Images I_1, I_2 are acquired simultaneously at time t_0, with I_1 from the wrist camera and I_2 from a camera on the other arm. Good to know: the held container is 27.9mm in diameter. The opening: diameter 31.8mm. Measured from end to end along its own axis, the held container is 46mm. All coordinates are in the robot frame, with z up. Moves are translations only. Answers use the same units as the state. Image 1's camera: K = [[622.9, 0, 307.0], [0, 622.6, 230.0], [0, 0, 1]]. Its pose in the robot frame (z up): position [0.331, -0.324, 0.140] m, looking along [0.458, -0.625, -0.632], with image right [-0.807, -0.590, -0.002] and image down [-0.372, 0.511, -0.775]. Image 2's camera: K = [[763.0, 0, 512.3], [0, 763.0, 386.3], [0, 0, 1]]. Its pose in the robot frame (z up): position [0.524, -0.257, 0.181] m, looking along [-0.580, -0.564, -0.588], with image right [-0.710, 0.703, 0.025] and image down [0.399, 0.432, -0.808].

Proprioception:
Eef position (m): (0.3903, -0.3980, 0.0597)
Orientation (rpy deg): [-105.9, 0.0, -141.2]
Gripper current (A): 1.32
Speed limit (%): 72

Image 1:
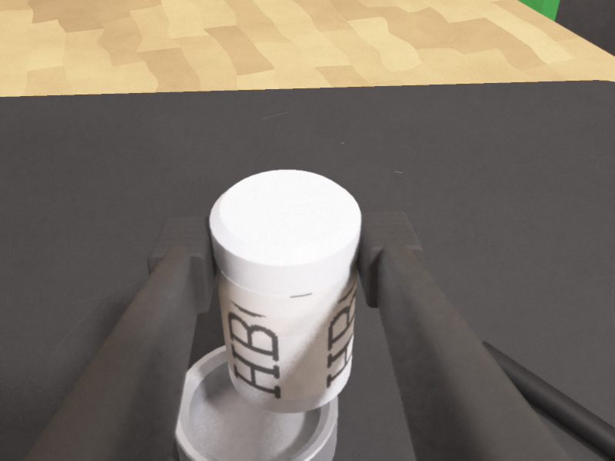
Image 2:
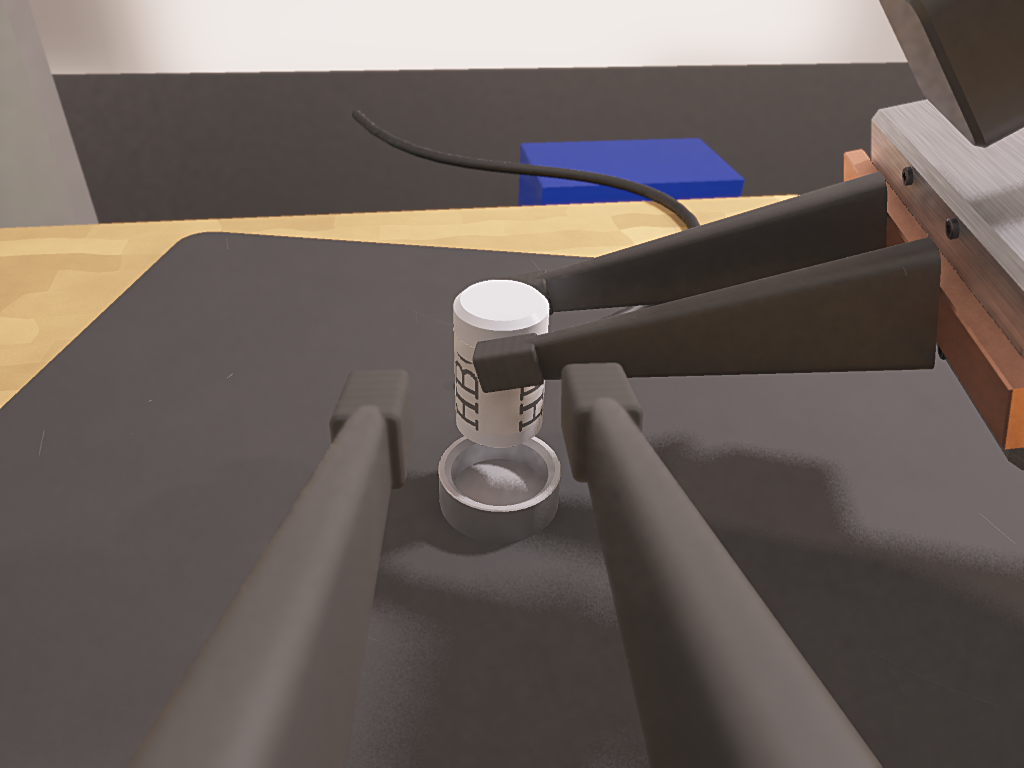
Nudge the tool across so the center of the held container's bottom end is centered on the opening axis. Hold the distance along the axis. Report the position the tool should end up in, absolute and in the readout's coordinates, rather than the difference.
(0.3961, -0.3914, 0.0597)

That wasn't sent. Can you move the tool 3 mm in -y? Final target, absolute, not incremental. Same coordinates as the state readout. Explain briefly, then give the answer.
Now at (0.3903, -0.3980, 0.0597)
Move by (0.0000, -0.0030, 0.0000)
x: 0.3903 + 0.0000 = 0.3903
y: -0.3980 - 0.0030 = -0.4010
z: 0.0597 + 0.0000 = 0.0597
Answer: (0.3903, -0.4010, 0.0597)

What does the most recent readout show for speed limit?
72%
